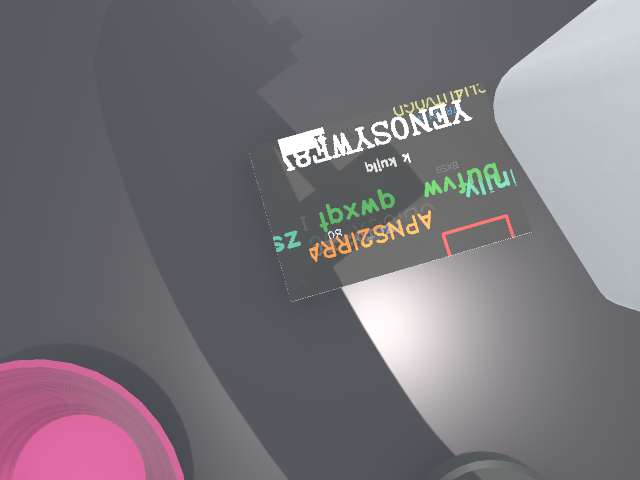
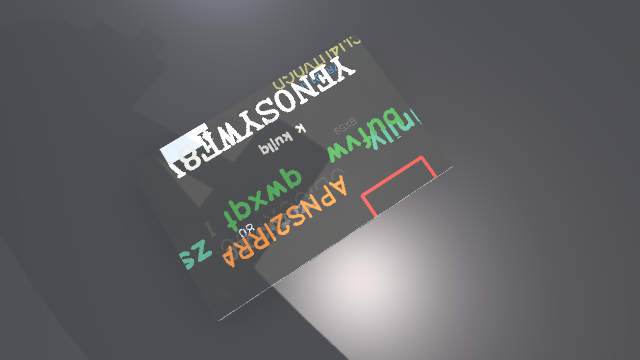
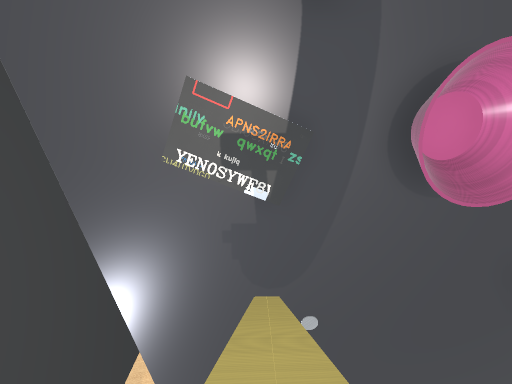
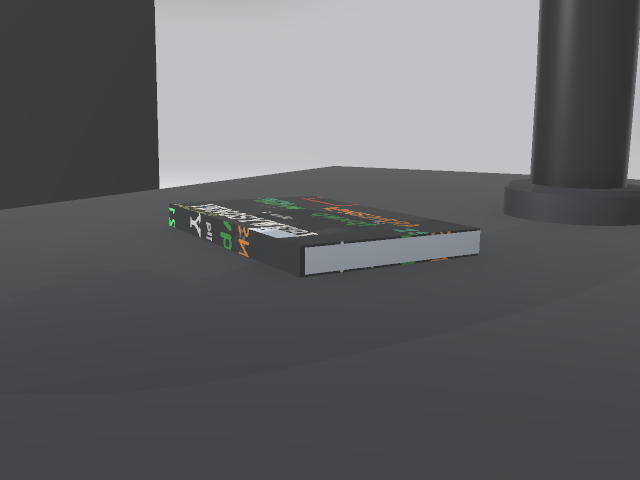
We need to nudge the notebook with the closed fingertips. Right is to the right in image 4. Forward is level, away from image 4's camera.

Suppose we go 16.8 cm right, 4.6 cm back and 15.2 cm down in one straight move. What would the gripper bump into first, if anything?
The bowl
